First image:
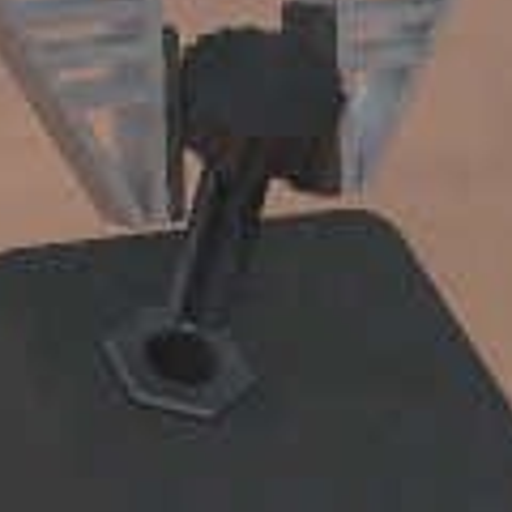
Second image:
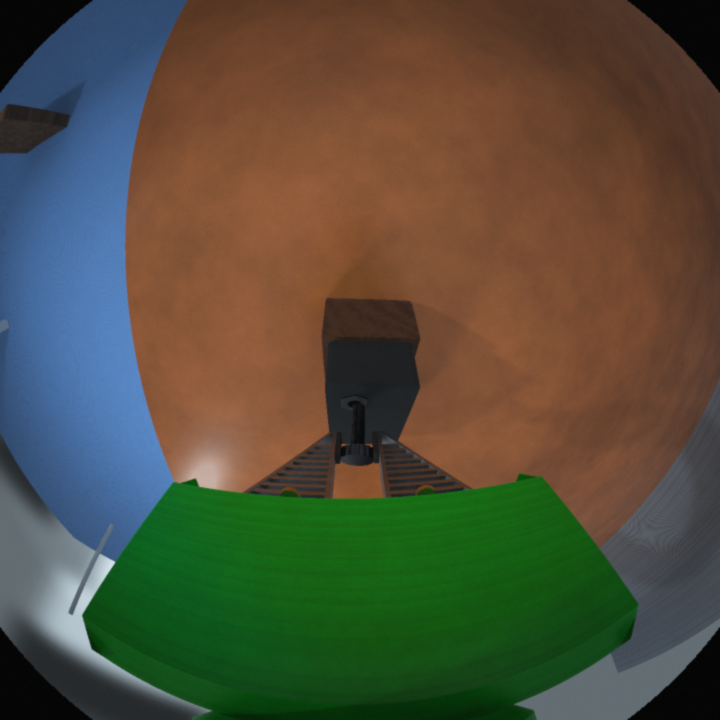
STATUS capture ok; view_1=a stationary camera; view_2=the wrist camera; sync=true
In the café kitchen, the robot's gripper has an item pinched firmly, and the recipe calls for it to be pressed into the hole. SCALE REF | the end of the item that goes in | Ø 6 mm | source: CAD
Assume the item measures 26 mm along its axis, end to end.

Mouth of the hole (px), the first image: (182, 357)
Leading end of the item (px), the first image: (197, 311)
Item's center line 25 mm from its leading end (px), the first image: (259, 95)
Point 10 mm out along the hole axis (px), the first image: (212, 274)
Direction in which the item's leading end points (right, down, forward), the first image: [-0.22, 0.76, 0.61]
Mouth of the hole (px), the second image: (354, 404)
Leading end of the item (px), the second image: (359, 406)
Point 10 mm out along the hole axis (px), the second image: (354, 423)
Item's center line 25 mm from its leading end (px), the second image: (357, 457)
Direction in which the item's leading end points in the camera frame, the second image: [0.03, -0.76, 0.65]
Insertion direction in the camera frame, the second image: [-0.02, -0.77, 0.64]
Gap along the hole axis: 2.6 mm
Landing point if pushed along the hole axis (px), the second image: (359, 401)
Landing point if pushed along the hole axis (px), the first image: (190, 332)

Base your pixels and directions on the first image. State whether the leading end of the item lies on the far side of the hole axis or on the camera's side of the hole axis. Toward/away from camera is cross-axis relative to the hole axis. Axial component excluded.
Far side

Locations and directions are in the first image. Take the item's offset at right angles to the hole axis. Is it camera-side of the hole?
No.

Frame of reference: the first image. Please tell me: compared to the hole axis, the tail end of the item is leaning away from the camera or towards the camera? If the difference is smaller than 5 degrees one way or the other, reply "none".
none

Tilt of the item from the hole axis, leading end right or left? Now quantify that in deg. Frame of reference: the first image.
Right, 3 degrees

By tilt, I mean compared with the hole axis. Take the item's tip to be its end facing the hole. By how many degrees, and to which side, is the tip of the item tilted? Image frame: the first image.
3° to the right

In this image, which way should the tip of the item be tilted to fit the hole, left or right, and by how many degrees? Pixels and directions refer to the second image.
Left, 3 degrees

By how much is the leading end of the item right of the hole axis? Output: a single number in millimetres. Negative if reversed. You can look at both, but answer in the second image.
2.2

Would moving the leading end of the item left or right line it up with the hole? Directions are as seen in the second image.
Left
